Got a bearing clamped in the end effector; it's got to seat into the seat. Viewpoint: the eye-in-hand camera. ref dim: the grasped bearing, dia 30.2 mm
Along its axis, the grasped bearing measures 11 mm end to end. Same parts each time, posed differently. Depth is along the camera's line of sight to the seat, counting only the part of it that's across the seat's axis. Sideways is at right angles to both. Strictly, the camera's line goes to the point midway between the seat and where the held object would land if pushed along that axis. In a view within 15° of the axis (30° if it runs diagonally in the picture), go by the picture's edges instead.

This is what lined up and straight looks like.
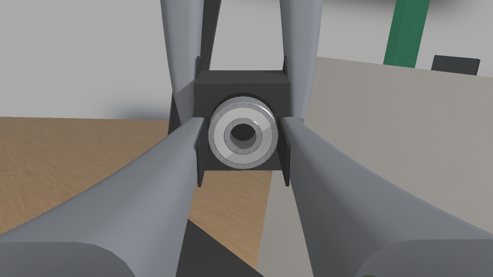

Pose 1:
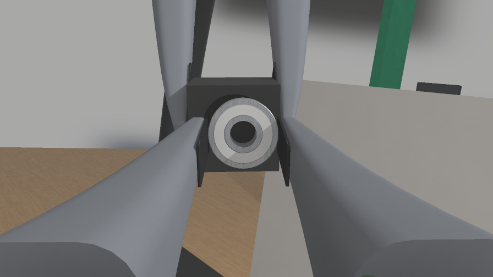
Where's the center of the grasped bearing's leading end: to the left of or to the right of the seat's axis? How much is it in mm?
3.5 mm right

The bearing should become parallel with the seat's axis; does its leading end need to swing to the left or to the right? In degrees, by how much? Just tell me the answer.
0.4° left

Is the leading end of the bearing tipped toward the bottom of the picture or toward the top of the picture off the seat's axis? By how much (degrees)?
5.2° down

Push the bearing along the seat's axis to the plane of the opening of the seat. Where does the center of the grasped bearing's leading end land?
(241, 125)

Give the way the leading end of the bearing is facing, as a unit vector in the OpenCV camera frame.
[-0.03, -0.15, 0.99]

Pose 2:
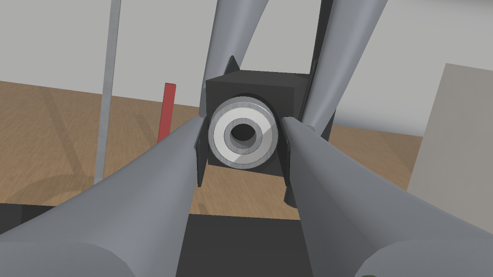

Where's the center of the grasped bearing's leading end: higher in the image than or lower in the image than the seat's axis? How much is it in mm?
0.0 mm

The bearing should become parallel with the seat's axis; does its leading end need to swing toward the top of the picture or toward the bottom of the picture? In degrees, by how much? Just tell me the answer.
14.1° down

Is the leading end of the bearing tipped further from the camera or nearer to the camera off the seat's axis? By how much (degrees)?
20.1° further

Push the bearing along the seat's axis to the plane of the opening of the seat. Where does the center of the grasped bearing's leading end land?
(248, 125)

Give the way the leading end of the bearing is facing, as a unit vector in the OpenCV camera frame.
[-0.01, -0.31, 0.95]

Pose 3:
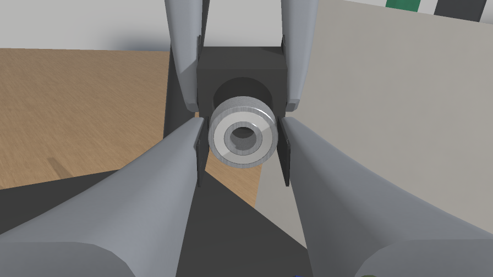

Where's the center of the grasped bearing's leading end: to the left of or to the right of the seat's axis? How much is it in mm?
0.0 mm

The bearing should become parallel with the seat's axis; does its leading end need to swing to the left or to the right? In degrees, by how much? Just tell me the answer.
0.1° right

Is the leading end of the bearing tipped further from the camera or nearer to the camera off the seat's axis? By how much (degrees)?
0.0°

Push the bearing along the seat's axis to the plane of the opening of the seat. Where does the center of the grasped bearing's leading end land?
(242, 106)

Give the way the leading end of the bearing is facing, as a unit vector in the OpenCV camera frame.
[-0.01, -0.47, 0.89]

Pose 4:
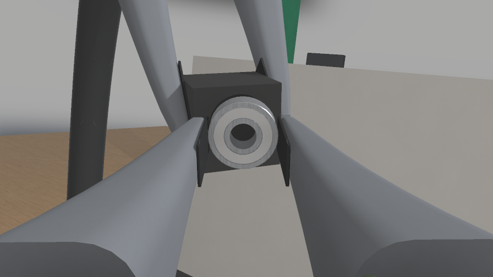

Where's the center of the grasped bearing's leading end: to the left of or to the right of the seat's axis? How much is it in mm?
2.6 mm left

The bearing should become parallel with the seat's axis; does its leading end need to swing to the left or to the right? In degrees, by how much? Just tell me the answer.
17.2° left

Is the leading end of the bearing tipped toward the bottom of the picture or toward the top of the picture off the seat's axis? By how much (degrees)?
0.2° up

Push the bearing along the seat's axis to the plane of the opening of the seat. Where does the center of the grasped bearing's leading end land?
(234, 121)

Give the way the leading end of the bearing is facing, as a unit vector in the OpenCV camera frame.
[-0.01, -0.31, 0.95]

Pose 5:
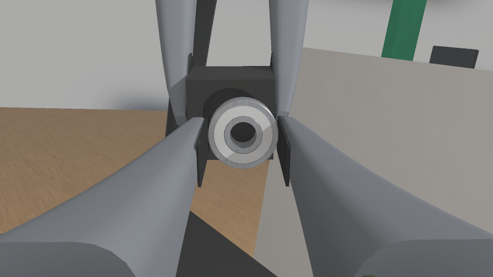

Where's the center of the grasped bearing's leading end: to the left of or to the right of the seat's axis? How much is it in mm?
5.7 mm right

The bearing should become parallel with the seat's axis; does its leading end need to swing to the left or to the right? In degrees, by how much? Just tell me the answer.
0.5° right

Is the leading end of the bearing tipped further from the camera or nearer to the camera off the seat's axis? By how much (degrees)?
6.9° further

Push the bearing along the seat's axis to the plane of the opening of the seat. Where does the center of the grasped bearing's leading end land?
(242, 116)

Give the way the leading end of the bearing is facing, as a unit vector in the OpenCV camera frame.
[-0.03, -0.21, 0.98]

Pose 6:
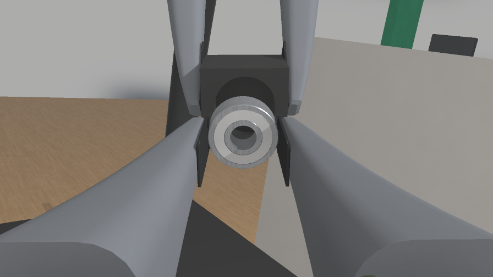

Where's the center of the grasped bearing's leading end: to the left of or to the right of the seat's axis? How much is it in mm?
1.5 mm left

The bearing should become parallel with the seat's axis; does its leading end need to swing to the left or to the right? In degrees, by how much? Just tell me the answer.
0.3° right

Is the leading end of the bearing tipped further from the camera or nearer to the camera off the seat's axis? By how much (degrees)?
3.3° nearer

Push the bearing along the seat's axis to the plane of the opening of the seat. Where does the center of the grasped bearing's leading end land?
(242, 111)

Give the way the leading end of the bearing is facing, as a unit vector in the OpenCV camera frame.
[-0.03, -0.41, 0.91]
